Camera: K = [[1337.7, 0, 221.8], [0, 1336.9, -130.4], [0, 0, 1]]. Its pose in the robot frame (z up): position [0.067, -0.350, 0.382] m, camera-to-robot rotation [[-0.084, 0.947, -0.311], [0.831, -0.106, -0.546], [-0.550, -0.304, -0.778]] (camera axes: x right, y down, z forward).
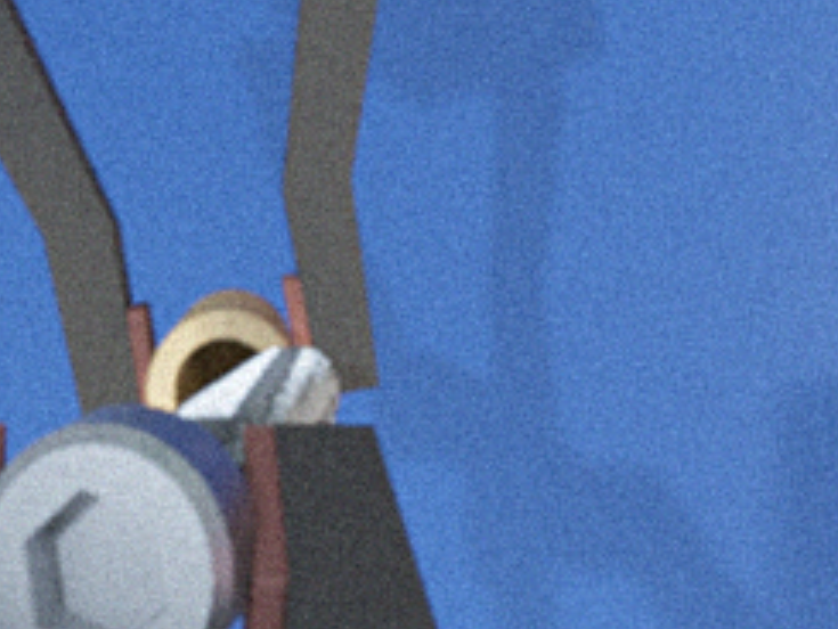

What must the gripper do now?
Tilt the grasped screw's tail end 11° right, pivoting on its leading end. Shift the grasped screw 8.6 mm left. Then push it straight in.

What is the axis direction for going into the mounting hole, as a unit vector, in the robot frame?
[-0.07, -0.53, -0.85]

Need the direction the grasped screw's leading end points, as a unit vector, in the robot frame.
[-0.10, -0.36, -0.93]

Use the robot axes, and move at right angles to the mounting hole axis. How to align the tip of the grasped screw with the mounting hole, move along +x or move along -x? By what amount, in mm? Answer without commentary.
+x, 0.8 mm

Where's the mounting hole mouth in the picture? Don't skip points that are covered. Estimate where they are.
(224, 391)

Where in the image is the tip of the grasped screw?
(293, 395)

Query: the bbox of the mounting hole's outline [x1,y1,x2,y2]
[172, 336, 276, 447]

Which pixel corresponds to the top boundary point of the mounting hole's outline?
(224, 336)

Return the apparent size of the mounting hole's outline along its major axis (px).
111 px

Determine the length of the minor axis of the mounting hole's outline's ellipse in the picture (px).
104 px

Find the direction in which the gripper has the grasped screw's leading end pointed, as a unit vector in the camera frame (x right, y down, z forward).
[0.22, 0.22, 0.95]

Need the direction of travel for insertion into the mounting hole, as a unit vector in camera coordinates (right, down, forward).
[0.03, 0.25, 0.97]

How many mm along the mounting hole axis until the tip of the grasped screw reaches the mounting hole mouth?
Hard to tell from nearly end-on: probably 0 to 8 mm. A look from the side would settle it.
